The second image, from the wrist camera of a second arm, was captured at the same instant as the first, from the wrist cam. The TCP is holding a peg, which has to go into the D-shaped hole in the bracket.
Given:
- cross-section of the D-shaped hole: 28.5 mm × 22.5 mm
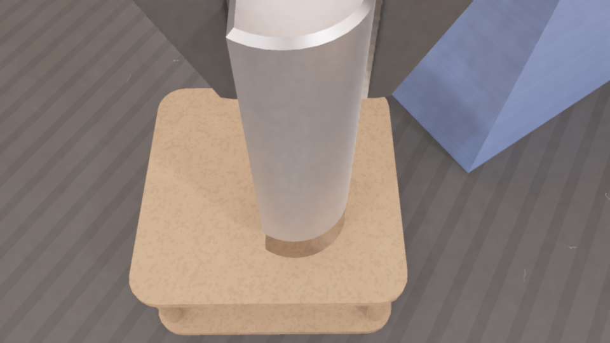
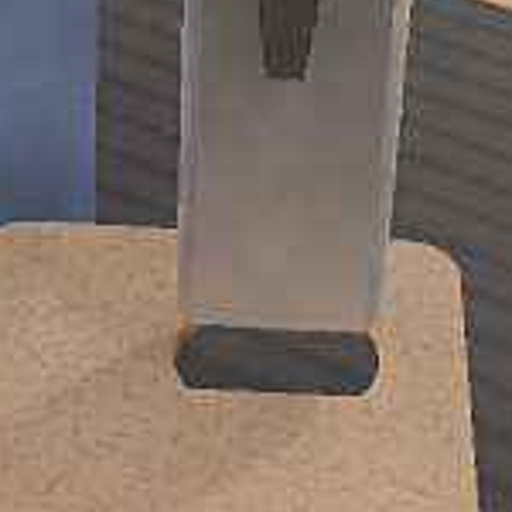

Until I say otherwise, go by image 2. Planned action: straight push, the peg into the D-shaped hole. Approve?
Yes. It's lined up and straight, so slide it straight in.
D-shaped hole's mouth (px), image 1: (295, 210)
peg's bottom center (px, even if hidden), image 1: (294, 194)
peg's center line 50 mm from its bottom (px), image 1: (288, 66)
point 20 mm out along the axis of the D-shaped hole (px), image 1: (293, 174)
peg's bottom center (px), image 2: (279, 299)
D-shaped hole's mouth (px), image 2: (276, 355)
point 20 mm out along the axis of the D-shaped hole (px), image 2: (283, 236)
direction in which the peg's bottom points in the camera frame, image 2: [-0.08, 0.84, 0.53]
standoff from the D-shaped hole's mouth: 9.6 mm
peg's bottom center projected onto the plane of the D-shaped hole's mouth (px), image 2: (276, 355)
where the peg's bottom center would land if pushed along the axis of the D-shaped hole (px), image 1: (295, 210)
